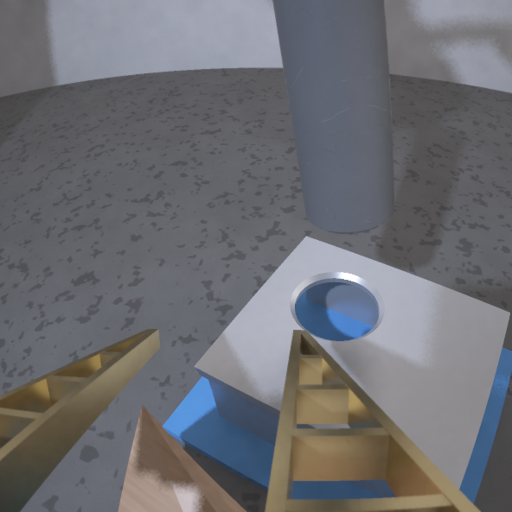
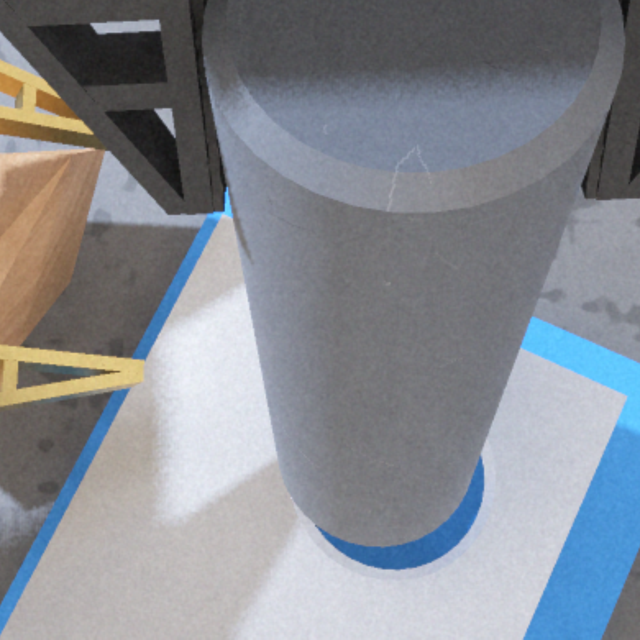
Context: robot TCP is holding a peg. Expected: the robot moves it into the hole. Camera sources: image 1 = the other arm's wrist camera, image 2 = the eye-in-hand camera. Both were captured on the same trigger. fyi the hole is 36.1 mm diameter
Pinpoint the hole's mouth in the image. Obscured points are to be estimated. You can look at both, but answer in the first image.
(337, 304)
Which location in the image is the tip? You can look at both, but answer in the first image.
(350, 213)
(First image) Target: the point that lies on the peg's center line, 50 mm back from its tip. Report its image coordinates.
(336, 70)
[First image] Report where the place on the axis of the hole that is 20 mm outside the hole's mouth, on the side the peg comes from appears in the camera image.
(341, 269)
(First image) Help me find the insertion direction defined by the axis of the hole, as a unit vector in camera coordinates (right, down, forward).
[-0.03, 0.67, 0.74]
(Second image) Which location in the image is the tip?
(374, 450)
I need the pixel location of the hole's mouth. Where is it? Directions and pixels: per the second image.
(390, 472)
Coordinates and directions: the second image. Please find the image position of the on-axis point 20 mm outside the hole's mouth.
(384, 461)
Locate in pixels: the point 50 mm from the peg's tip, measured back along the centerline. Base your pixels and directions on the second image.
(383, 337)
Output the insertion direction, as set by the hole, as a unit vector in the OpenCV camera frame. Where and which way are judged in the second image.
[0.19, 0.32, 0.93]
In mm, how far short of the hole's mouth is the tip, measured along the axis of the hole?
47 mm
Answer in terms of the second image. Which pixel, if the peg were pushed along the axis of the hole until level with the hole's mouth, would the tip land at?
(390, 479)
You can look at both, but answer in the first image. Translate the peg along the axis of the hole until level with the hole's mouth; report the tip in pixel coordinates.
(340, 304)
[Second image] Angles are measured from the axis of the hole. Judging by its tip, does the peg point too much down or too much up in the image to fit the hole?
down
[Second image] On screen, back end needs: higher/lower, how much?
Lower, 9°
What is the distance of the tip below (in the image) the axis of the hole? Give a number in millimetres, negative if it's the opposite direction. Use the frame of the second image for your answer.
+1
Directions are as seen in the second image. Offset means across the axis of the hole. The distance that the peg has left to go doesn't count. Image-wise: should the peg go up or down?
Up
